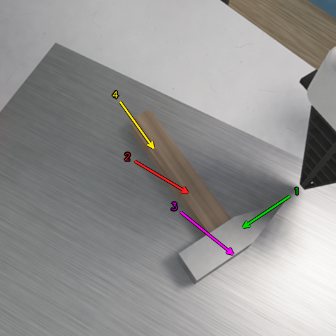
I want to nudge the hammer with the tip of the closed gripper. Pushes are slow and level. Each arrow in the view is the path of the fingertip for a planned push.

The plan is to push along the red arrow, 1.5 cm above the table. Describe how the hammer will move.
It slides, and turns clockwise by about 10° (seen from above).
